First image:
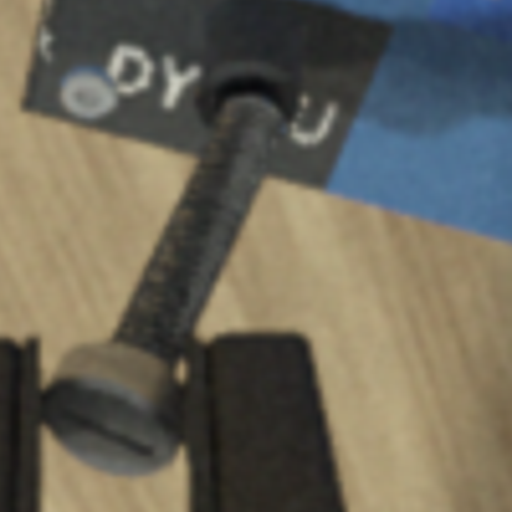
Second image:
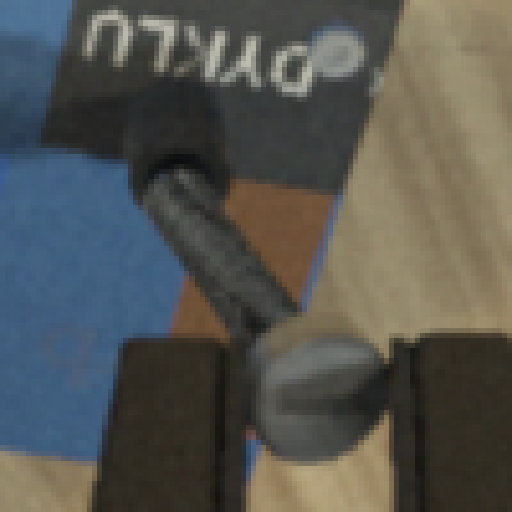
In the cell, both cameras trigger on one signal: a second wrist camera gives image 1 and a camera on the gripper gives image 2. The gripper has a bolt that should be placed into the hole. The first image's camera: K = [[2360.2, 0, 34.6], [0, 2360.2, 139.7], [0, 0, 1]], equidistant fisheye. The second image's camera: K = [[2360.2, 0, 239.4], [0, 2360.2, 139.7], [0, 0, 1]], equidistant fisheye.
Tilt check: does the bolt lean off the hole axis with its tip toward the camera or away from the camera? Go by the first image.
Toward
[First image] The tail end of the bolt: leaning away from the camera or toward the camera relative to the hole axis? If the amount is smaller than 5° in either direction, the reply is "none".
Away
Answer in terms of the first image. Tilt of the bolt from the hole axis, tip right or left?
Right
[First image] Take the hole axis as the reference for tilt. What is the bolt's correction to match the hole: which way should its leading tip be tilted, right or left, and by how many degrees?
Left, 15 degrees
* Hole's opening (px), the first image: (248, 103)
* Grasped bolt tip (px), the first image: (254, 120)
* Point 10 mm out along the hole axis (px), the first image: (242, 175)
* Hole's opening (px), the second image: (180, 181)
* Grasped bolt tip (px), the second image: (175, 198)
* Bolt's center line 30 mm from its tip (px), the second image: (298, 366)
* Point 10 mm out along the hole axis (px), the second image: (188, 247)
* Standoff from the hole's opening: 2.5 mm
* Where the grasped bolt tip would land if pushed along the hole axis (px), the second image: (173, 183)
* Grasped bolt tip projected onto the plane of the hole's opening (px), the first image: (255, 103)
